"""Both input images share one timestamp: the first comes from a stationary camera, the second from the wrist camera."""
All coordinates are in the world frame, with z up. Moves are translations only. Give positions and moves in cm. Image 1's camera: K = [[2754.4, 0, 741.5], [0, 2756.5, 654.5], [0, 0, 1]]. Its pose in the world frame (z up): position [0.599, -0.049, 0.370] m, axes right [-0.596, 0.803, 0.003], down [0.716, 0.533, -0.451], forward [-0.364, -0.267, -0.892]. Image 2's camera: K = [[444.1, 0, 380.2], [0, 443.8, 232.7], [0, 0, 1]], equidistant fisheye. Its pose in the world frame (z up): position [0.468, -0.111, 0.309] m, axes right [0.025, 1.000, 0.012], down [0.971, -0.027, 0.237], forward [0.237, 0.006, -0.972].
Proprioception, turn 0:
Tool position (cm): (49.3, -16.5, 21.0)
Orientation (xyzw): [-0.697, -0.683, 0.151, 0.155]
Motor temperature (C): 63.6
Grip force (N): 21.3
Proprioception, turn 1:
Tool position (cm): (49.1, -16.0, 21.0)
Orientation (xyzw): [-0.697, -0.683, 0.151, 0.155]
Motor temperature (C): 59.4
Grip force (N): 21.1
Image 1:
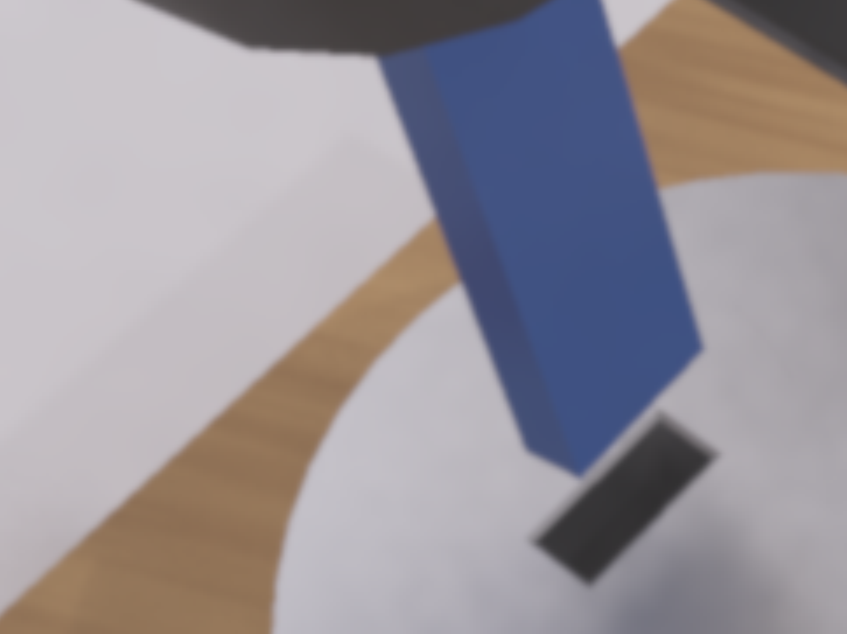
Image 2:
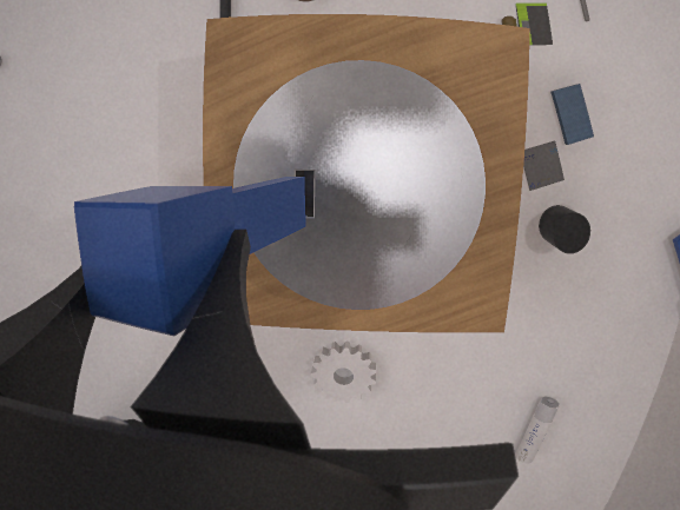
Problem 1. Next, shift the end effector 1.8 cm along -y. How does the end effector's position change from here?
(0.0, -1.8, 0.0)
